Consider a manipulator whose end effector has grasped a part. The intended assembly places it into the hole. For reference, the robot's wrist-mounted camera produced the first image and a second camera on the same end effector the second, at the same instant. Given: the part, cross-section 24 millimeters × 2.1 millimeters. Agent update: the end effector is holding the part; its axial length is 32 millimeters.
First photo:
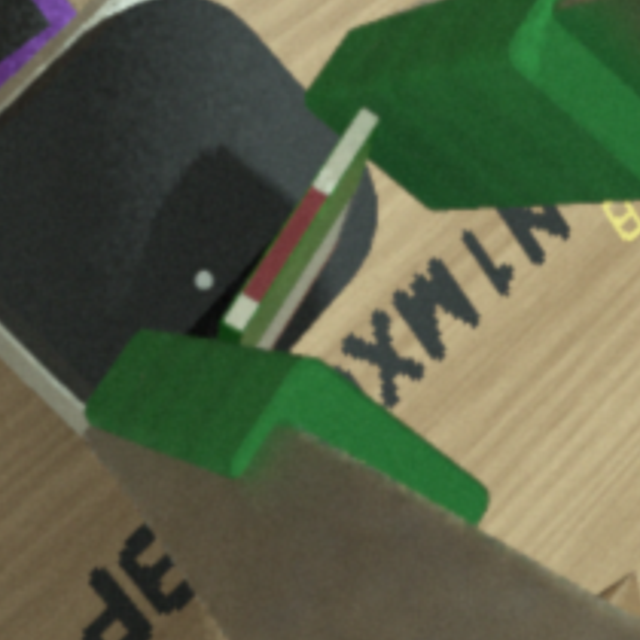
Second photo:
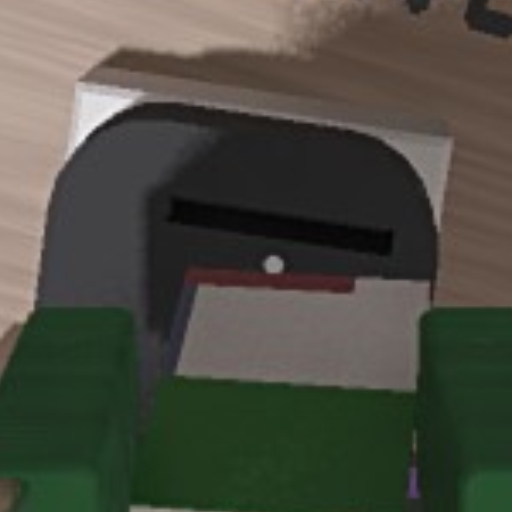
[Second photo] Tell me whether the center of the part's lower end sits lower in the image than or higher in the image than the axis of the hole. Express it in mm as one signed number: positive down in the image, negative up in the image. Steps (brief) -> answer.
Leading end at [308, 281], hole at [279, 226]
Gap along the axis ≈ 19.9 mm
Pushed straight in, it lands at [312, 238]
Its miss has a component of 12.2 px down in the image
Scale that way ≈ 8.95 px/mm
Offset = 12.2 / 8.95 = 1.4 mm
Answer: +1.4
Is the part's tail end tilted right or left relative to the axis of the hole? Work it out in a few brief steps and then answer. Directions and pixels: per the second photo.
Leading end at [308, 281]
30 mm back along its center line: [266, 506]
If it were straight, that would be at [299, 366]
The difference has a component of 34.5 px left
At about 11.79 px/mm, that's 34.5 / 11.79 = 2.9 mm
Its tail end leans asin(2.9 / 30) = 6° that way, so its leading end points right
Answer: Left
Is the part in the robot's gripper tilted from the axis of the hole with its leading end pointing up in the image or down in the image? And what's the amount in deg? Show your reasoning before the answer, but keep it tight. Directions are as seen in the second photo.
Leading end at [308, 281]
30 mm back along its center line: [266, 506]
If it were straight, that would be at [299, 366]
The difference has a component of 152.2 px down in the image
At about 11.37 px/mm, that's 152.2 / 11.37 = 13.4 mm
Its tail end leans asin(13.4 / 30) = 27° that way, so its leading end points up in the image
Answer: Up, 27°
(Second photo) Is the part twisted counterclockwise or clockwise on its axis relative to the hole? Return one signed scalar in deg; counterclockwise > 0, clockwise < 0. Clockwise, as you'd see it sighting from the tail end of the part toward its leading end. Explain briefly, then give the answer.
Across its leading end, its midline runs from [189, 274] to [429, 288]
Matched to the hole, that would run from [189, 261] to [428, 302]
So it's rolled about 8° counterclockwise
Answer: +8
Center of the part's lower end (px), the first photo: [271, 330]
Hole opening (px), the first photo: [227, 306]
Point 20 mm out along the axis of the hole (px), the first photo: [300, 309]
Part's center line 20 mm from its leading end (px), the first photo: [290, 263]
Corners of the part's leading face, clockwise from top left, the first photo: [320, 235], [337, 245], [220, 430], [202, 420]
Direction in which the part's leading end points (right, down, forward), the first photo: [-0.13, 0.38, 0.92]
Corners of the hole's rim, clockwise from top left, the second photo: [169, 194], [394, 229], [390, 257], [165, 222]
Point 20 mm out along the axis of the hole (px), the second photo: [271, 267]
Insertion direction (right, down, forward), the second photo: [0.06, -0.14, 0.99]
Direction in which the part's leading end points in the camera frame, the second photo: [0.15, -0.57, 0.81]
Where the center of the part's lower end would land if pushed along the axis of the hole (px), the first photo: [201, 324]
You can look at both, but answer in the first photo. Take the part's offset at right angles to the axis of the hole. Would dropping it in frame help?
No
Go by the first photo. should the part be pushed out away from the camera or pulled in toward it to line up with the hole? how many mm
pushed out away from the camera, 3.1 mm
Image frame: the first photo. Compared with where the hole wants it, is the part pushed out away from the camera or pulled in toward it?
Pulled in
